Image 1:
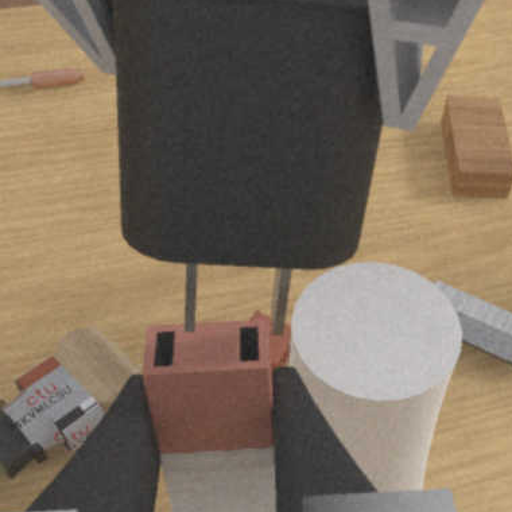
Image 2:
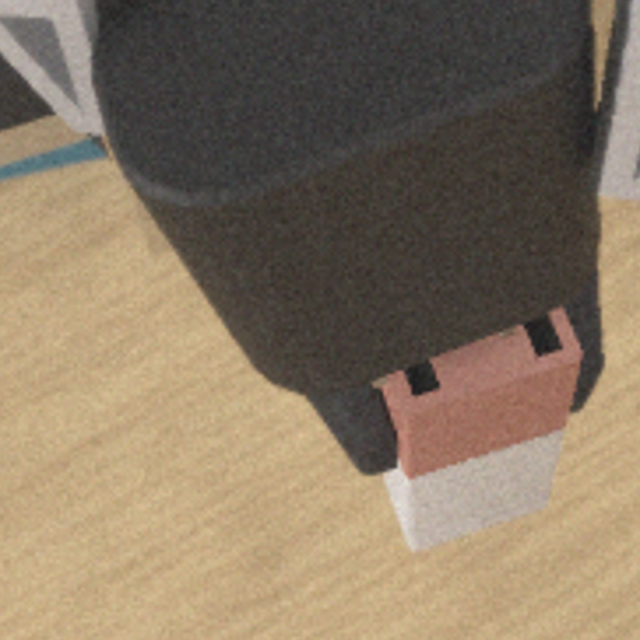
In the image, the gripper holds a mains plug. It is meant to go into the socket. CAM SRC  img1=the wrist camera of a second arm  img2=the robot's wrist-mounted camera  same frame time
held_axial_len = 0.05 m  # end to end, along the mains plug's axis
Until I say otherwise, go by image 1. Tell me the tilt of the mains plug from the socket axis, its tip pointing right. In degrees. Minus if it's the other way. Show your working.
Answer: Tip at [233, 321]
30 mm back along its center line: [248, 137]
If it were straight, that would be at [215, 138]
The difference has a component of 33.2 px right
At about 8.16 px/mm, that's 33.2 / 8.16 = 4.1 mm
Its tail end leans asin(4.1 / 30) = 8° that way, so its tip points left
Answer: -8
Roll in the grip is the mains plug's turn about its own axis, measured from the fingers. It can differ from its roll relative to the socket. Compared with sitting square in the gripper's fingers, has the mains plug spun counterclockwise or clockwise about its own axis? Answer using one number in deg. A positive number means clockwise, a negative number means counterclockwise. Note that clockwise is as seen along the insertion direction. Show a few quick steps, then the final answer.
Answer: Across its tip, its midline runs from [184, 319] to [281, 323]
Square in the fingers, that would run from [191, 304] to [277, 338]
So it's rolled about 29° counterclockwise
Answer: -29
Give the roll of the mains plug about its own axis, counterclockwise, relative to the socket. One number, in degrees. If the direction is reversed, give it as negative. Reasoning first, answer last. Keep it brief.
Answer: Across its tip, its midline runs from [184, 319] to [281, 323]
Matched to the socket, that would run from [184, 319] to [281, 323]
So it's rolled about 0°
Answer: 0
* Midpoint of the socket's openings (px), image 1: [207, 346]
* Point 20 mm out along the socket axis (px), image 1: [192, 237]
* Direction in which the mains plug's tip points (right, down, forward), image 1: [-0.13, 0.75, 0.64]
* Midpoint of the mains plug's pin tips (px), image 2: [434, 334]
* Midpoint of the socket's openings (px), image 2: [476, 339]
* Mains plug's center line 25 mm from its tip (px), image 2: [394, 209]
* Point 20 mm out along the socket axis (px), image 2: [482, 236]
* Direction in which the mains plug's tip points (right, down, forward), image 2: [0.12, 0.33, 0.93]
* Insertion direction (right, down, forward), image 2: [-0.01, 0.39, 0.92]
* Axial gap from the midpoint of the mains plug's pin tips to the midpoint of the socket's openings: 4.5 mm
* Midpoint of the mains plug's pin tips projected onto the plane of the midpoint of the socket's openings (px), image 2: [434, 354]
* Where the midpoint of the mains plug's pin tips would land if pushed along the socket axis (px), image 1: [235, 343]
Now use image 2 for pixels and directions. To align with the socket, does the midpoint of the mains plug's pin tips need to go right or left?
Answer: Right
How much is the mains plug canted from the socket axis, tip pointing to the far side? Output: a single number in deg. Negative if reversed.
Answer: +3
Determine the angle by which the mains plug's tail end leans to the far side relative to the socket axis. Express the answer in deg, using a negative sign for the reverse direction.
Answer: -3
